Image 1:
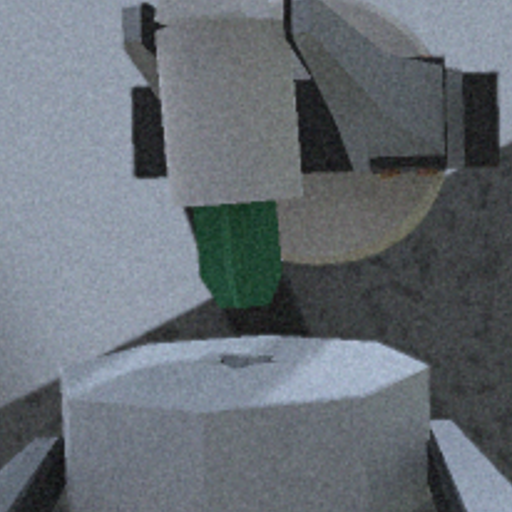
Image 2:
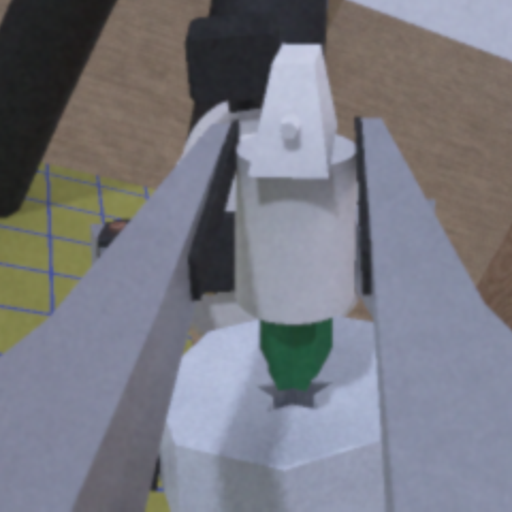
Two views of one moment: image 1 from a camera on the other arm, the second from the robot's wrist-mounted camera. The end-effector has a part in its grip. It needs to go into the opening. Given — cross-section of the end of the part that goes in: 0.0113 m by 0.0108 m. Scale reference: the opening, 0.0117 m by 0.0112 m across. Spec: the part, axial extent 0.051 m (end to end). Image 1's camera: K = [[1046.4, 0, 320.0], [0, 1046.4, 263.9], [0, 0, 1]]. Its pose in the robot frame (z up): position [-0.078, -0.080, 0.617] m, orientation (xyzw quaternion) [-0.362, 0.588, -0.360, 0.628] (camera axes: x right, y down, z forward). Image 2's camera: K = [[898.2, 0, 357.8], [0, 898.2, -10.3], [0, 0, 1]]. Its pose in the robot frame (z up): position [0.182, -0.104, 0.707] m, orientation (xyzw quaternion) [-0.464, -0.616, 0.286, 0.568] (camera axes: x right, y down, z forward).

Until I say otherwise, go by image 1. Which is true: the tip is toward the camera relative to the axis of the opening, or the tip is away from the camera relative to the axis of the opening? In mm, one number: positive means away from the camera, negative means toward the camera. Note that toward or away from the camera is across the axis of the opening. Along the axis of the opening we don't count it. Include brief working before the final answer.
Image 1: tip at (246, 305), opening at (244, 359)
Image 2: tip at (294, 380), opening at (293, 391)
Let g be the gap along the axis, d the offset away from image 1's camera, and s the offset to the right in image 1
s ≈ 0.5 mm
In image 1 it looks 7.3 mm out along the axis: 0.98 g + 0.18 d = 7.3
In image 2 it looks 1.4 mm out along the axis: 0.86 g - 0.52 d - 0.05 s = 1.4
Solving: g = 6.1 mm, d = 7.3 mm
Answer: 7.3
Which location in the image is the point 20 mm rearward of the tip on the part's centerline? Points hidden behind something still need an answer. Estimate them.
(233, 157)
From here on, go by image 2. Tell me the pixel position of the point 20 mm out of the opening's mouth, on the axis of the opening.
(288, 273)
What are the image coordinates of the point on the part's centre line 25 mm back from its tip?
(295, 224)
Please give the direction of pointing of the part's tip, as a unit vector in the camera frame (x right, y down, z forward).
[-0.02, 0.99, 0.13]
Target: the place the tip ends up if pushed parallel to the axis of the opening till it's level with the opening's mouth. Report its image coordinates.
(295, 417)
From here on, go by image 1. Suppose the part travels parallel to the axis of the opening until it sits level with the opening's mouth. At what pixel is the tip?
(247, 349)
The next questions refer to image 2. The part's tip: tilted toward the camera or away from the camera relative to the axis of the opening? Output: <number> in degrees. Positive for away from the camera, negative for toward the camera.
1
